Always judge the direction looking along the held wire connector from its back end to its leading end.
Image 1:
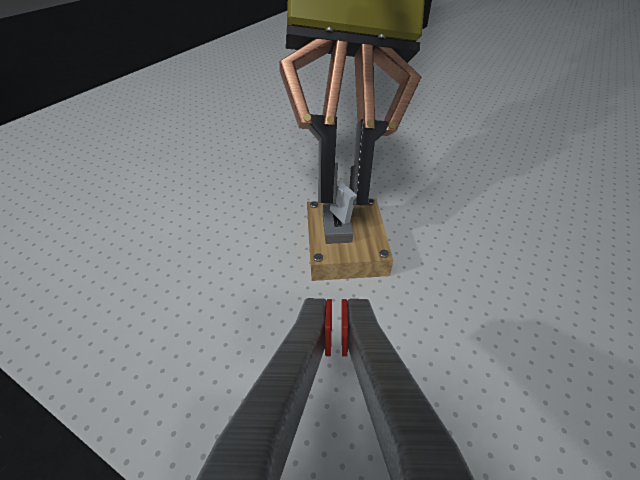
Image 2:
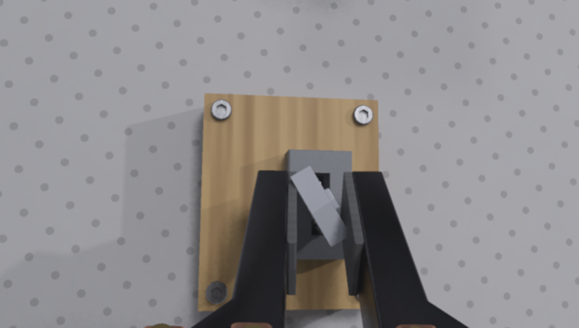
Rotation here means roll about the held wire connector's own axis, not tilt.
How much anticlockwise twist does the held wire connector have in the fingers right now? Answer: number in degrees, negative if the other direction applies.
+30.8
